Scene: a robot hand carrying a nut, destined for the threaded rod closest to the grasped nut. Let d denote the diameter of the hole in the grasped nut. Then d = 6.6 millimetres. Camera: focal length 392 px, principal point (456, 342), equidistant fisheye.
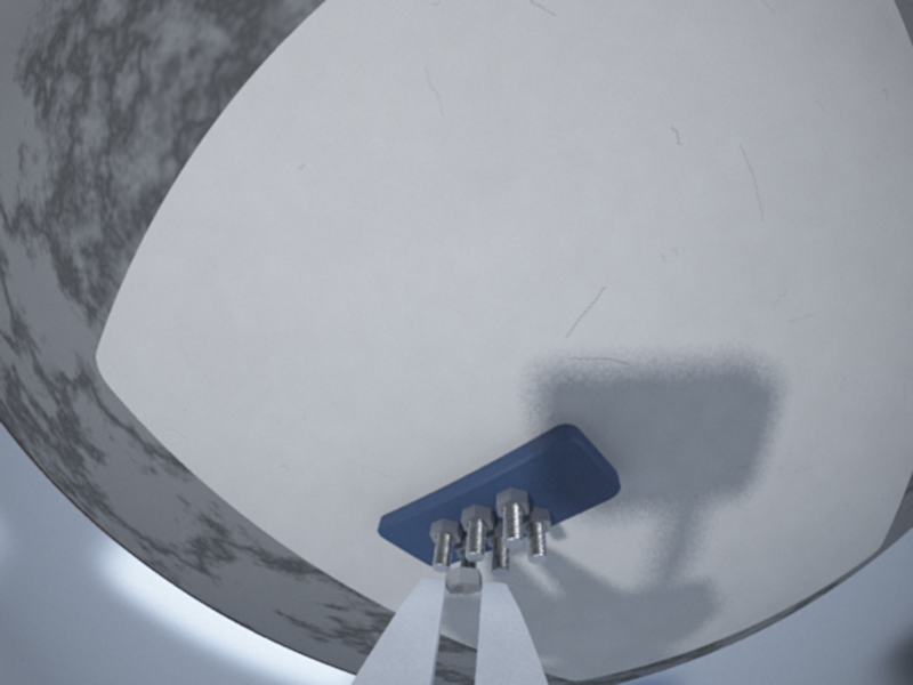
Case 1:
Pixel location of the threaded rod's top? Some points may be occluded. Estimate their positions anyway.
(474, 557)
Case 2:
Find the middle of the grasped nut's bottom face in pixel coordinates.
(463, 573)
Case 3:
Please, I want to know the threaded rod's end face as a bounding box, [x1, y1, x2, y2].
[465, 553, 484, 562]
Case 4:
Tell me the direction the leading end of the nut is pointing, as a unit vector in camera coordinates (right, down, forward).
[-0.01, -0.55, 0.84]
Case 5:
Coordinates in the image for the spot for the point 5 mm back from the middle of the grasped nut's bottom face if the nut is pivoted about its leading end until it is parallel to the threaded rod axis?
(462, 588)
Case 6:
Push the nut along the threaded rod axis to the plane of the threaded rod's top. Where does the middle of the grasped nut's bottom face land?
(465, 553)
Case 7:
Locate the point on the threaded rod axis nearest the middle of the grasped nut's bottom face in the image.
(473, 577)
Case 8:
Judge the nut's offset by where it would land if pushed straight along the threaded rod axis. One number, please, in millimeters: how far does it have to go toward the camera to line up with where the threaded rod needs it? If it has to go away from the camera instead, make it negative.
-2 mm
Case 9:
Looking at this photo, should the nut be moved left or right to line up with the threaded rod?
It should be moved right.
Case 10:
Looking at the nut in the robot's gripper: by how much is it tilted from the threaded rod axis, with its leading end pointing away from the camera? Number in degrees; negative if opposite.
-4
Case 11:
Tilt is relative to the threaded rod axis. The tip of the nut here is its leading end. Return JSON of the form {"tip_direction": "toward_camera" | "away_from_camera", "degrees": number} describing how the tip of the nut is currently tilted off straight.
{"tip_direction": "toward_camera", "degrees": 4}
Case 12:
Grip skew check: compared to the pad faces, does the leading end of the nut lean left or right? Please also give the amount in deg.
Left, 6°
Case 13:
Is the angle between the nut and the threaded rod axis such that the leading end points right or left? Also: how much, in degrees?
Left, 6°
